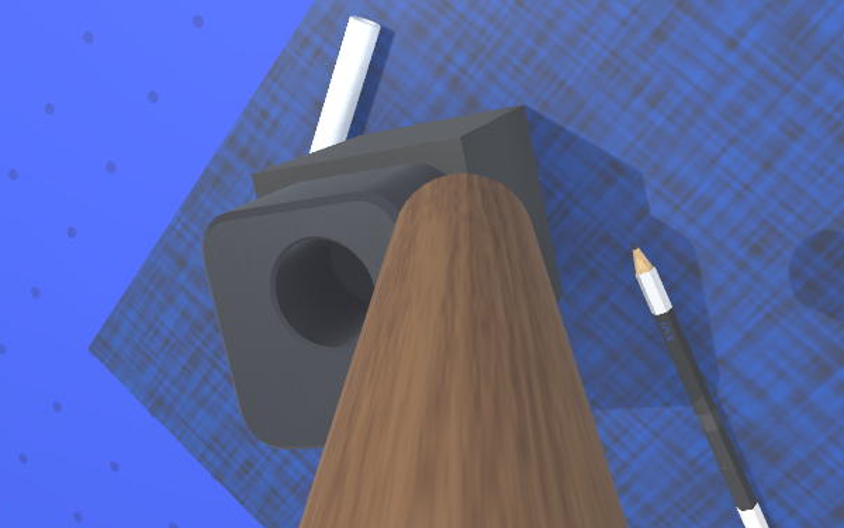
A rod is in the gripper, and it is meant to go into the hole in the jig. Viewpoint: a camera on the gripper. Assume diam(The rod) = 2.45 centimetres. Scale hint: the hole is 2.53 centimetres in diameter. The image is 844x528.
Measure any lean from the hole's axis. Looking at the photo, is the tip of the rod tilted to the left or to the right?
To the left.

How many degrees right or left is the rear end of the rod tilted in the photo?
18° right.

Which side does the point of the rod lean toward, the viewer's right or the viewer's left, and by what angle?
The viewer's left, 18°

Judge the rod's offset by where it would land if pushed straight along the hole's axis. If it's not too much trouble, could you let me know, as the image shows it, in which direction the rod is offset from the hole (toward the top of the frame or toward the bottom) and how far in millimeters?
Toward the top of the frame, 23.2 mm

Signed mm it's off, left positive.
-40.3 mm

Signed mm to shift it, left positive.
40.3 mm

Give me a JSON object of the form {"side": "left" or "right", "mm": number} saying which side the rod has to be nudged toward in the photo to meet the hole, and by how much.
{"side": "left", "mm": 40.3}
